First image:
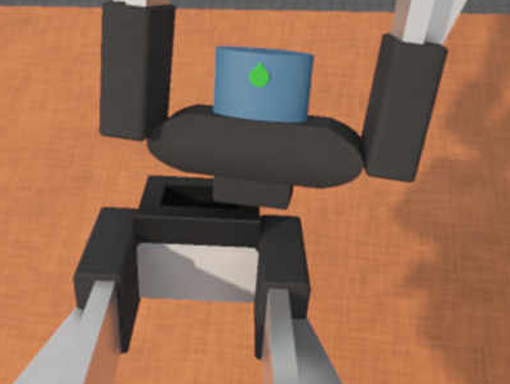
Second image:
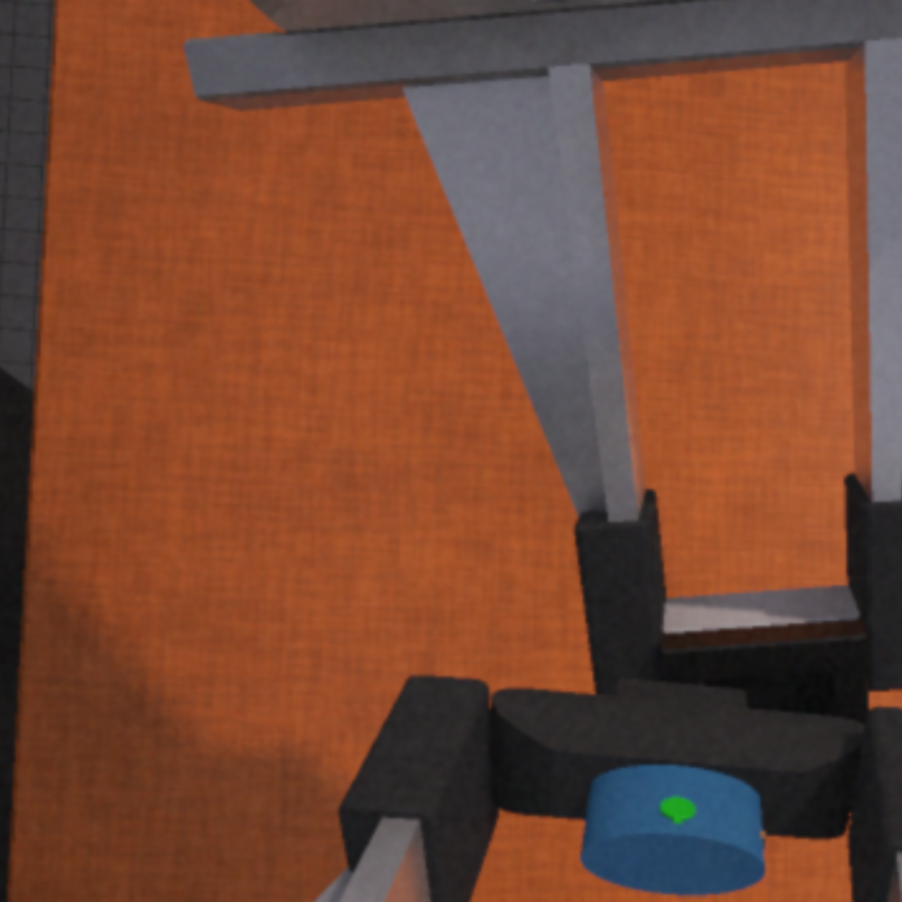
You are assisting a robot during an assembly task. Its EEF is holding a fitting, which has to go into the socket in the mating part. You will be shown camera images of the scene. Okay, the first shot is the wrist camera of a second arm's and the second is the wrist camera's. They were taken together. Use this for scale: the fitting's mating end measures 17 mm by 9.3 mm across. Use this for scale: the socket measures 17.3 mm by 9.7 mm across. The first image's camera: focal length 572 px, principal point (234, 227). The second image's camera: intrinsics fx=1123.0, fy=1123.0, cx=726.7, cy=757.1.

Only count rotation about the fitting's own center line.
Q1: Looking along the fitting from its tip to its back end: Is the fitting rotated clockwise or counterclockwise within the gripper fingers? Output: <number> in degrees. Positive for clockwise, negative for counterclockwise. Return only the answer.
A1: -4

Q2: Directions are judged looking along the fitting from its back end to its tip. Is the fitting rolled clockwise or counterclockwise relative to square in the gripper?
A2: clockwise

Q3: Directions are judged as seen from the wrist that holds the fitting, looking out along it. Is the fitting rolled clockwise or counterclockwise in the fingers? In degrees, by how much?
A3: 4° clockwise
